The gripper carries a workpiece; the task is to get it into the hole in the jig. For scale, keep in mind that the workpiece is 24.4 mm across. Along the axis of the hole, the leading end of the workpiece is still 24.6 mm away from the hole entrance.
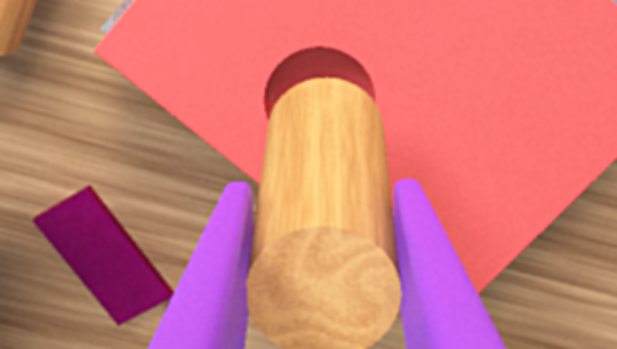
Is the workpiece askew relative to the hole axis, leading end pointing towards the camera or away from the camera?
Towards
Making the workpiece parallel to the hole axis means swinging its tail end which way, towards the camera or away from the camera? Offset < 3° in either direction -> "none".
Towards
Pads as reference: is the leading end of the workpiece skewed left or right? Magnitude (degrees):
1° right
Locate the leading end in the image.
(325, 132)
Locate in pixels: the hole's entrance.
(319, 100)
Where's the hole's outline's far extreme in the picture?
(320, 153)
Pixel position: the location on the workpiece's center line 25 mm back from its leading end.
(325, 187)
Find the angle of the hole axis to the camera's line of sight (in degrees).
17
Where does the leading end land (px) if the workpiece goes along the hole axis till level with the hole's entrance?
(325, 97)
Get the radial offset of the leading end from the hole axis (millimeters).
2
